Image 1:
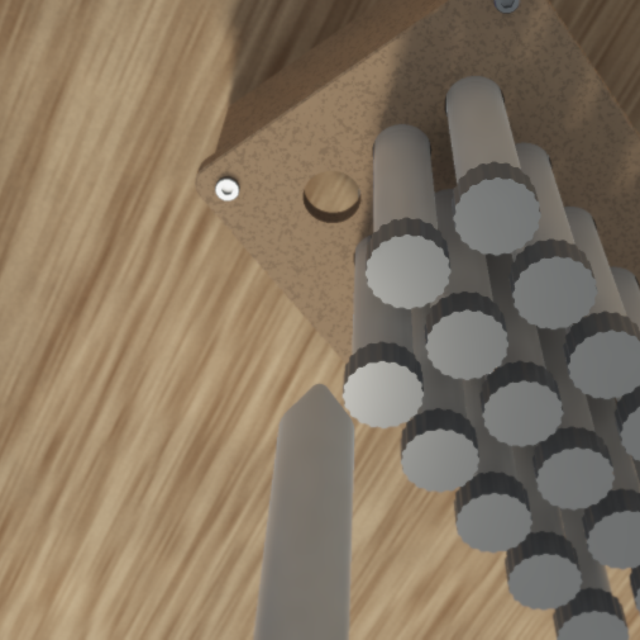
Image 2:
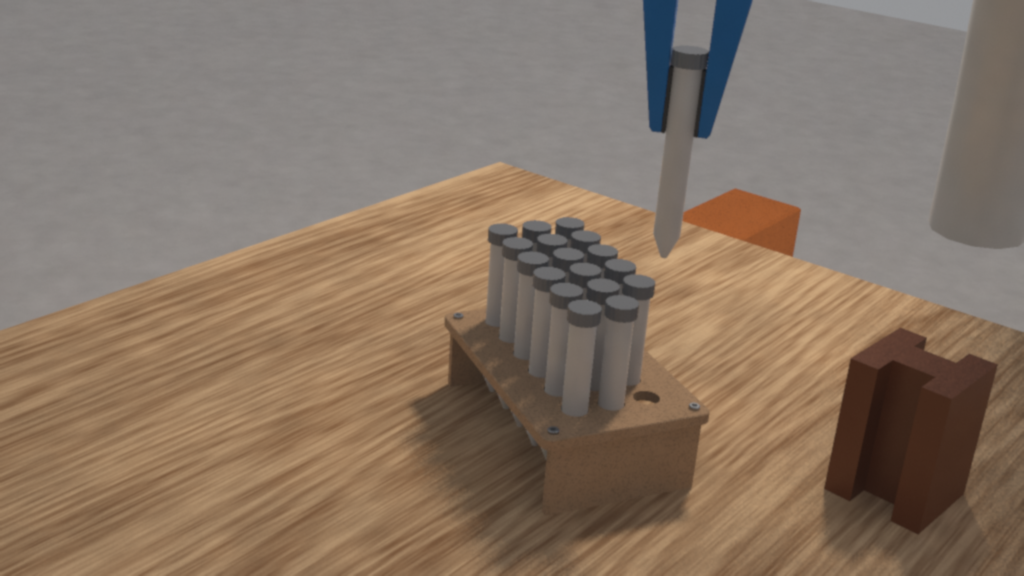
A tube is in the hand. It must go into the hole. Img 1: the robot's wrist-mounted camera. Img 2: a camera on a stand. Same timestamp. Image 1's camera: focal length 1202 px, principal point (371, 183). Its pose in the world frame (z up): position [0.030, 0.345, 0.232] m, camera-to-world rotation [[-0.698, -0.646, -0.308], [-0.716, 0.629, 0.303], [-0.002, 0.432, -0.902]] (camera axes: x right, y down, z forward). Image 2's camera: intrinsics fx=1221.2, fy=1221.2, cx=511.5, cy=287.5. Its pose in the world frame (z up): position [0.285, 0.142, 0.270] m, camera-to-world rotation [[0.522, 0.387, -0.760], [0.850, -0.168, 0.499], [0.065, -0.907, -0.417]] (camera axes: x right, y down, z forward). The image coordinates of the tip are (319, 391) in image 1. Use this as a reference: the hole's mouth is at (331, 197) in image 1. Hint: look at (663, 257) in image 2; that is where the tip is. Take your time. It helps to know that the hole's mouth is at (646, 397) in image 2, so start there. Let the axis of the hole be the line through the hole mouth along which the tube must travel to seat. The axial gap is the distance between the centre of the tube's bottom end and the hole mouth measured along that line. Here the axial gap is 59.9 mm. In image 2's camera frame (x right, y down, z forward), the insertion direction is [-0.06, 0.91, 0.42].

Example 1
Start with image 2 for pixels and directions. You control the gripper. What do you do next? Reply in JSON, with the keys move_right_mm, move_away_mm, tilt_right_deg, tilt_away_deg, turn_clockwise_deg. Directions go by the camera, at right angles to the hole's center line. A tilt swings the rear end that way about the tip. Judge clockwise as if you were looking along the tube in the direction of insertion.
{"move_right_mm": 0.2, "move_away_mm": -0.1, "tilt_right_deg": 0, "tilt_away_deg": 0, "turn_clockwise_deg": 0}
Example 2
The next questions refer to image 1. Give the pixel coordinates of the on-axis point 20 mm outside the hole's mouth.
(328, 250)
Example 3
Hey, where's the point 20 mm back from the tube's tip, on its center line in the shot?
(312, 487)
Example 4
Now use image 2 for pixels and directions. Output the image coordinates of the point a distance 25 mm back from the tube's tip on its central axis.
(672, 193)
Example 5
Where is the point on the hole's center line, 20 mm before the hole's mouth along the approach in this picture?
(652, 352)
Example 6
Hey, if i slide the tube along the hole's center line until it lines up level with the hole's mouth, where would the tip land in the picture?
(646, 397)
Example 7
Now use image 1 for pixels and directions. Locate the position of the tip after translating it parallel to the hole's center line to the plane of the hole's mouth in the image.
(333, 198)
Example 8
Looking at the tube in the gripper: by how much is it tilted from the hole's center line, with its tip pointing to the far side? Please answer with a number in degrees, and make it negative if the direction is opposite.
0
